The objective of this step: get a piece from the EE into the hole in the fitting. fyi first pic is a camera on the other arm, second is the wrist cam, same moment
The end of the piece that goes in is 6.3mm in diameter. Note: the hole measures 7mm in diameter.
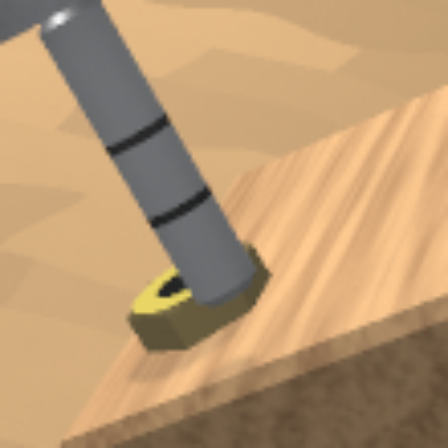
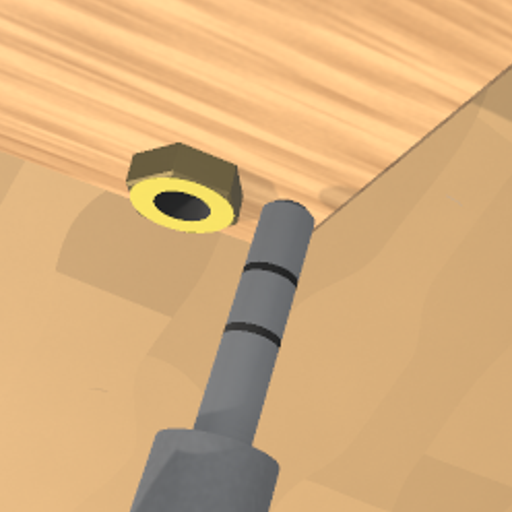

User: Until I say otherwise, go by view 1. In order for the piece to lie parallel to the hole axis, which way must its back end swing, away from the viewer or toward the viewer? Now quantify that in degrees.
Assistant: Toward, 5.4°
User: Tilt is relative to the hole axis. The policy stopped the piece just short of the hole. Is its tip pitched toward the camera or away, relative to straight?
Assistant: Its tip is pitched toward the camera.
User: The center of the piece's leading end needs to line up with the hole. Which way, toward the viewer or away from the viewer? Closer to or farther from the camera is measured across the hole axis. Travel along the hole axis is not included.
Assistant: Away
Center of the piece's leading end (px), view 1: [231, 293]
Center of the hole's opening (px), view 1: [187, 278]
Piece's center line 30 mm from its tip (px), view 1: [63, 8]
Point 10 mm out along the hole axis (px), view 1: [136, 193]
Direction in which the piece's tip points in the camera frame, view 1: [0.49, 0.85, 0.19]
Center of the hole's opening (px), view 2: [182, 206]
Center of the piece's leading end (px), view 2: [290, 209]
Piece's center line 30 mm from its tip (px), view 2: [217, 453]
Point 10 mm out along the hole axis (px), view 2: [164, 279]
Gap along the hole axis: 0 mm
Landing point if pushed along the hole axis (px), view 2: [291, 207]
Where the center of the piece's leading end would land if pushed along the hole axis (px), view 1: [232, 297]
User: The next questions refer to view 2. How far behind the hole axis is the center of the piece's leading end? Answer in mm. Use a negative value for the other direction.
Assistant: -5
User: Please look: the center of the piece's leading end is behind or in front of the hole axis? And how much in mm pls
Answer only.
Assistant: In front, 5 mm
